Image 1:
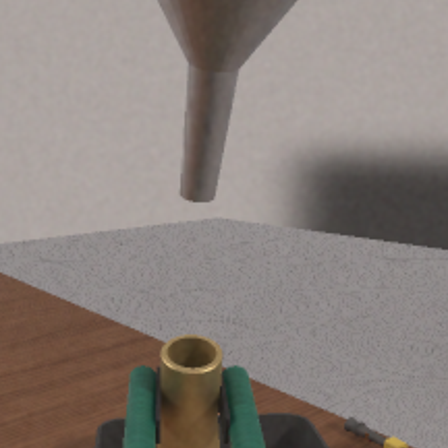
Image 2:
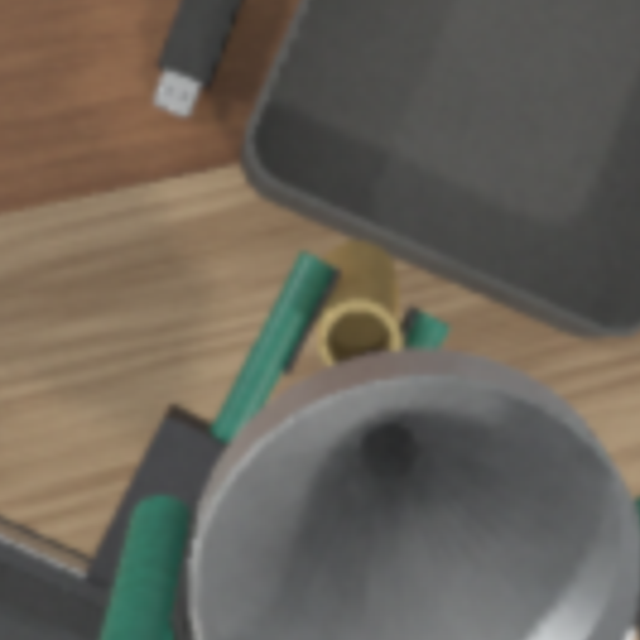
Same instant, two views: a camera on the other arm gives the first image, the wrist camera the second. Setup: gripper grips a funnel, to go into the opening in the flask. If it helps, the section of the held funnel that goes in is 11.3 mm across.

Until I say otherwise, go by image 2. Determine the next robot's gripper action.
Tilt the funnel's tail end 3.4 degrees left and 3.7 degrees up in the image, pivoting on its tip. Shift the funnel 2.4 mm left and 4.1 mm down in the image. Then slide it straight in.
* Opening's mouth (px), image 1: [191, 352]
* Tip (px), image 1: [197, 195]
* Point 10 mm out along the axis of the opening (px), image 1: [192, 325]
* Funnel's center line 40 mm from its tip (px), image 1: [219, 17]
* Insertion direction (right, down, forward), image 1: [0.00, 0.82, 0.58]
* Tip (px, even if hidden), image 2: [374, 385]
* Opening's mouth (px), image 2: [359, 342]
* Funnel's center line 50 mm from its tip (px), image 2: [401, 504]
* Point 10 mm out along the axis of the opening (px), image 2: [359, 353]
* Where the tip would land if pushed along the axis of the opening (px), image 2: [370, 323]
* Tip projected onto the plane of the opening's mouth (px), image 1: [191, 342]
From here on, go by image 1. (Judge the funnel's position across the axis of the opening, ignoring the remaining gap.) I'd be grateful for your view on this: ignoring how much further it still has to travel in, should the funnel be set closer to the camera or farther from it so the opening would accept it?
closer
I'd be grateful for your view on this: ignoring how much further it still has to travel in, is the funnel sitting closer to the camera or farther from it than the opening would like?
farther
